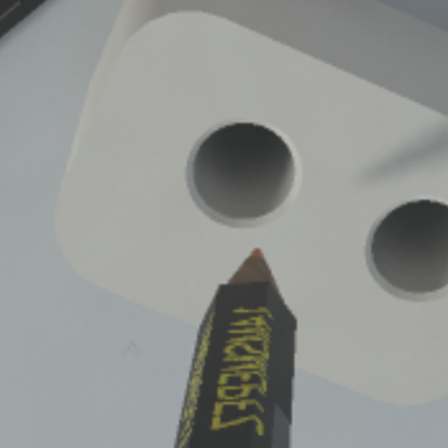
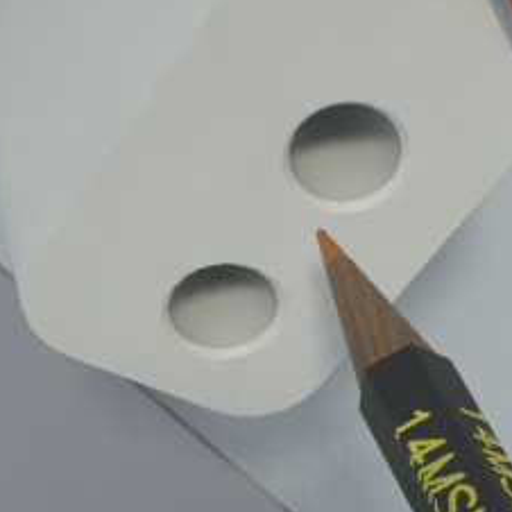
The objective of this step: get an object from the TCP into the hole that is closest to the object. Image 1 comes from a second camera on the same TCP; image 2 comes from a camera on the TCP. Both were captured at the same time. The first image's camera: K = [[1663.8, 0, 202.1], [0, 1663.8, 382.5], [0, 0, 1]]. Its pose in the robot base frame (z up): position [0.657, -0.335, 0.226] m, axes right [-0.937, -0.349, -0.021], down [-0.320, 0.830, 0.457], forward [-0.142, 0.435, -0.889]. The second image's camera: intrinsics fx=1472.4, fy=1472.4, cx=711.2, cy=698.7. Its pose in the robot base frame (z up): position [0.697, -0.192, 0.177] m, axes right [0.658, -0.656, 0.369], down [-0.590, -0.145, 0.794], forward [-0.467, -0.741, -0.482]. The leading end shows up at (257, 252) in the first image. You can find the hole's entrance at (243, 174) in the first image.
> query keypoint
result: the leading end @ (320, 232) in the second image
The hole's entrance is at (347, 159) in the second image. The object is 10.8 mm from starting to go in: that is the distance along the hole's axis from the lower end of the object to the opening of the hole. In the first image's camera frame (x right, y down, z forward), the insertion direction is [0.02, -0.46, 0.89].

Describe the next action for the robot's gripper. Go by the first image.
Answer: Swing the object's tail end 2.7° to the right and 5.2° further from the camera, pivoting on its leading end. Shift the object 1.4 mm to the left and 5.3 mm nearer to the camera. Then guide it straight in.
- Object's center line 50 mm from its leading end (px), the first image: (233, 432)
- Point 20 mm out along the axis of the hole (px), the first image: (244, 239)
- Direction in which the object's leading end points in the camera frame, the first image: [0.07, -0.37, 0.92]
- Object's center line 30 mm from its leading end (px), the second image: (432, 434)
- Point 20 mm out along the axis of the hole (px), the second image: (399, 285)
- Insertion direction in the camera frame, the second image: [-0.37, -0.79, 0.48]
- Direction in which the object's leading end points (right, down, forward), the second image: [-0.46, -0.75, 0.47]
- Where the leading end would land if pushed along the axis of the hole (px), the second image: (295, 165)
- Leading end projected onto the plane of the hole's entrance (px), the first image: (256, 216)
